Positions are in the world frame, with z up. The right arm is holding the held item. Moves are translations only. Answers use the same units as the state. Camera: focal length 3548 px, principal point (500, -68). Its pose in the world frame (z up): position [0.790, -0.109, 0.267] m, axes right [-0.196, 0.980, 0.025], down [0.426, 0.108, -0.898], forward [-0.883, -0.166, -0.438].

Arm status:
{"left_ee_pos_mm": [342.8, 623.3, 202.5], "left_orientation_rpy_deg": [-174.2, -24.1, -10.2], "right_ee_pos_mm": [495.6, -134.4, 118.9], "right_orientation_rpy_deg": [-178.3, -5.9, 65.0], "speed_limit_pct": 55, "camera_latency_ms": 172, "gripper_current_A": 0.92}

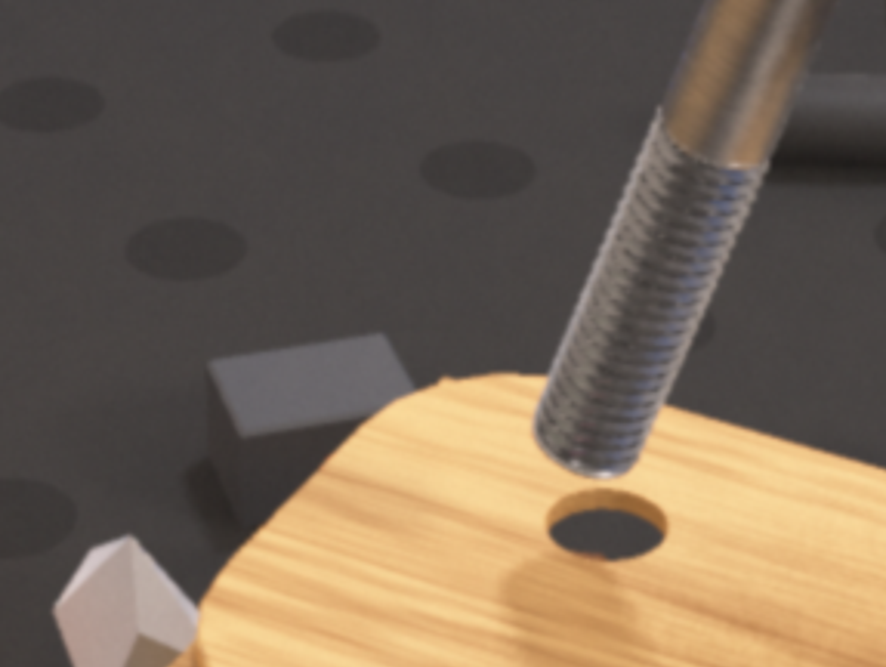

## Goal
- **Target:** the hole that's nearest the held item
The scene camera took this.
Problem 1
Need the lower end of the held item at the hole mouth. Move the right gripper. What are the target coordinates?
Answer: [490.5, -132.3, 105.6]
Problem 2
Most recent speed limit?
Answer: 55%
